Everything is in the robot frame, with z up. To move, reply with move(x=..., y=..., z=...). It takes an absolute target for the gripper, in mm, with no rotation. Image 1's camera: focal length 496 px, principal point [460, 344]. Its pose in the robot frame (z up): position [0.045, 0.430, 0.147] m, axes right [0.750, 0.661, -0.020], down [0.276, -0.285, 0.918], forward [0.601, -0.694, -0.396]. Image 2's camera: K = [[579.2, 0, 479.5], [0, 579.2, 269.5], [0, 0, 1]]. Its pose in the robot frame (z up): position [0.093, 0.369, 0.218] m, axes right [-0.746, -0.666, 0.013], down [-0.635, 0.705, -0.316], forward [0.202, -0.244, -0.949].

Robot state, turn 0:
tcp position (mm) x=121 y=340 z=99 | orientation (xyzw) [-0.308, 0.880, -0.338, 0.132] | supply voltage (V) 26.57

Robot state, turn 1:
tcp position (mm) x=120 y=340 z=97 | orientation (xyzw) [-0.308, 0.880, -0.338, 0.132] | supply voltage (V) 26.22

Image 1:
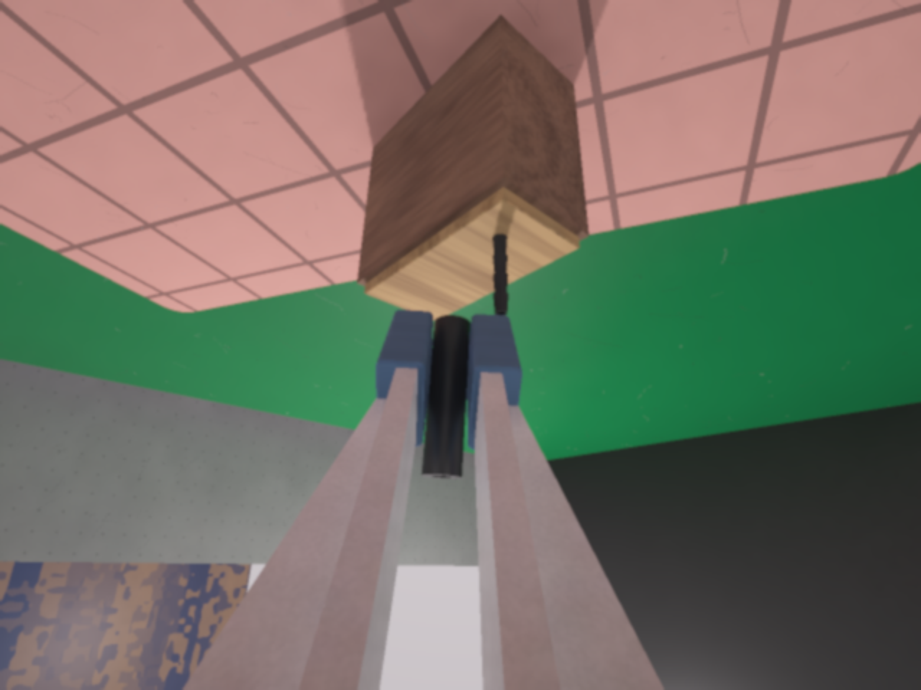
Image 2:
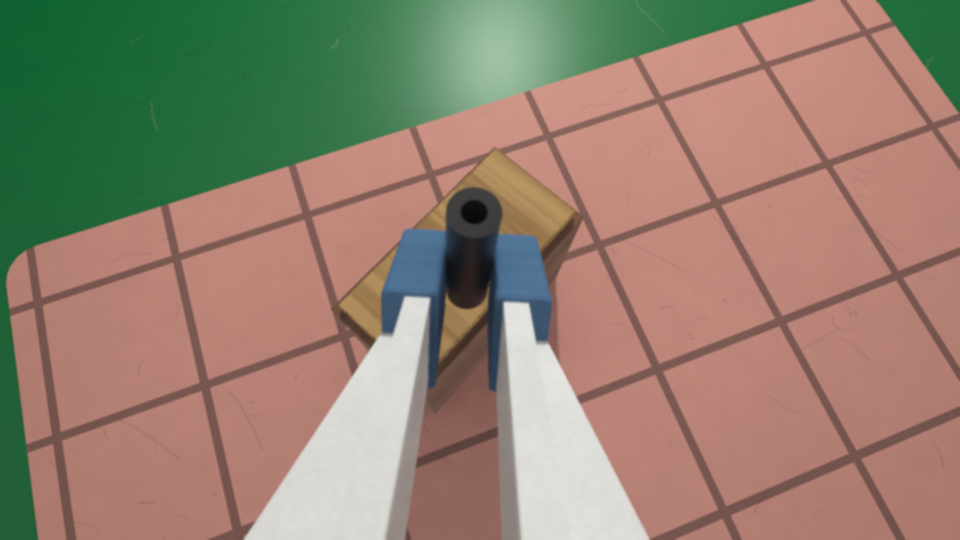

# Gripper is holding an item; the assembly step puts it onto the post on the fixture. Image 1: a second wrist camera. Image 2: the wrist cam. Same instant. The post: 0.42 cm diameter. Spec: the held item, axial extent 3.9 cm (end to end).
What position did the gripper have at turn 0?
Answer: x=121 y=340 z=99

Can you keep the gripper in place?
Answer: move(x=120, y=340, z=97)
